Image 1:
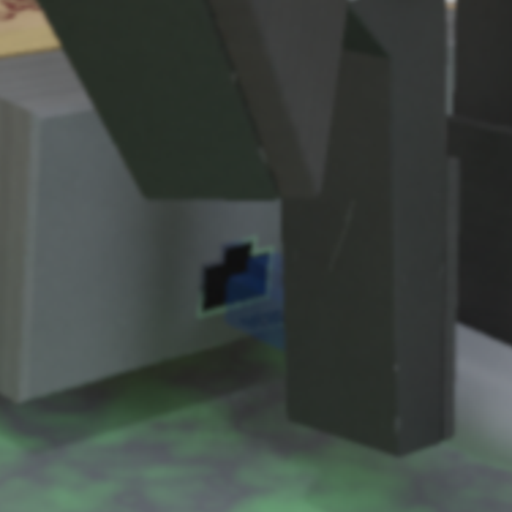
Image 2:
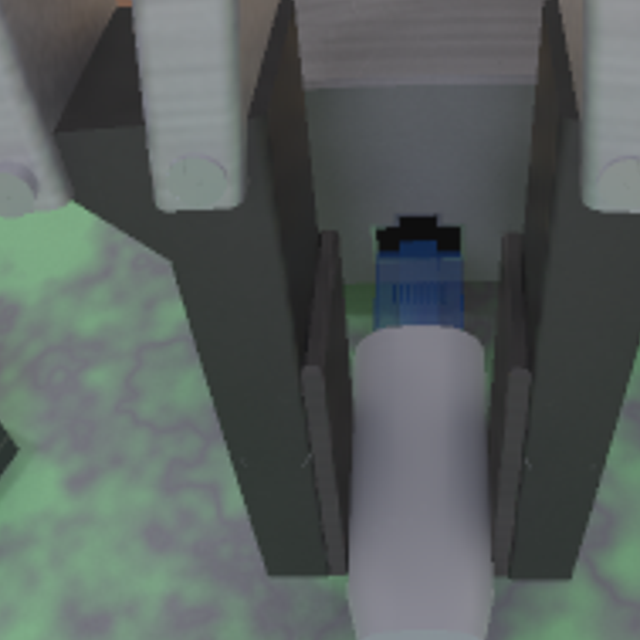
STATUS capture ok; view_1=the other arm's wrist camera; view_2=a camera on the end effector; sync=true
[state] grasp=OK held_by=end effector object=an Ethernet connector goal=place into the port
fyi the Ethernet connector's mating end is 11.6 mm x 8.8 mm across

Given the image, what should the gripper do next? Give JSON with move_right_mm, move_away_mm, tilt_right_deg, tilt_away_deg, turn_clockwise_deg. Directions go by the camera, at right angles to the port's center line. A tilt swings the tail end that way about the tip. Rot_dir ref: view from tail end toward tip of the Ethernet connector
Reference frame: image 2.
{"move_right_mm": 0.0, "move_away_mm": 0.0, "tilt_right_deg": 0, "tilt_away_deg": 0, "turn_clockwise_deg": -1}
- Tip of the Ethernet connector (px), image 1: (257, 291)
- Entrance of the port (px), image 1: (235, 281)
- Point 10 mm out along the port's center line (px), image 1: (285, 304)
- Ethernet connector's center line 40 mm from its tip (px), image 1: (469, 390)
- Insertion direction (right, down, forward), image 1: [-0.80, -0.31, 0.51]
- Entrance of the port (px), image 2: (418, 242)
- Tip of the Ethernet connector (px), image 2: (419, 266)
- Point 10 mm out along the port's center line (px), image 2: (419, 297)
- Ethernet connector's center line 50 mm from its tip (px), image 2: (420, 600)
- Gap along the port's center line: 4 mm
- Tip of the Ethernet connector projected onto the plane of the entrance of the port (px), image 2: (419, 242)
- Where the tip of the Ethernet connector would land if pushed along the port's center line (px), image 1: (235, 281)
